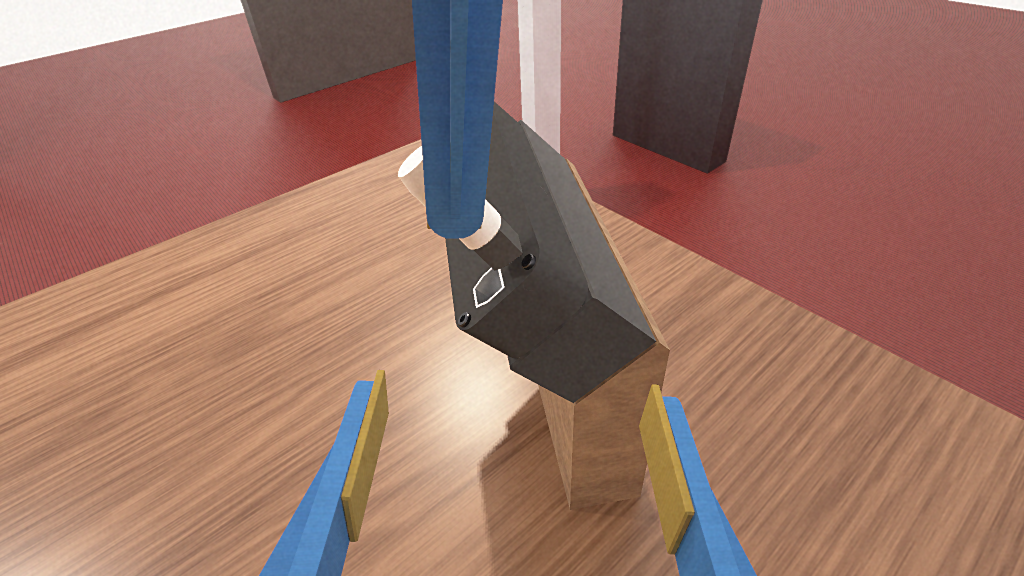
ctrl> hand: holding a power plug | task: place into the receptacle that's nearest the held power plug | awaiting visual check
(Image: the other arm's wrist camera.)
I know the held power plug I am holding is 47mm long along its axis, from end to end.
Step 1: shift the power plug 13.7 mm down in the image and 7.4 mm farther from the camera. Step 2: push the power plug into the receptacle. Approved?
No. Swing the power plug's back end 9 degrees down in the image, pivoting on its tip. Then make that move, and push it straight in.
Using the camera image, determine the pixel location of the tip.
(507, 254)
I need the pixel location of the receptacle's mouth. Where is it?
(487, 286)
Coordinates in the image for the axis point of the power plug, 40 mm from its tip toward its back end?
(429, 176)
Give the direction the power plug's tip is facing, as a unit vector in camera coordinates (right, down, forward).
[0.61, 0.60, 0.52]
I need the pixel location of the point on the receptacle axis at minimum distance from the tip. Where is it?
(478, 280)
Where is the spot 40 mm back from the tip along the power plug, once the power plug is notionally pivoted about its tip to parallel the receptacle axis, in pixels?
(417, 192)
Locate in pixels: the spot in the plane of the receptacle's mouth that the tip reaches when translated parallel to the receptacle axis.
(517, 260)
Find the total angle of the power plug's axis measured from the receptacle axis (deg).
9 degrees
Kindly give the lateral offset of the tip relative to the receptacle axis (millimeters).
15.5 mm
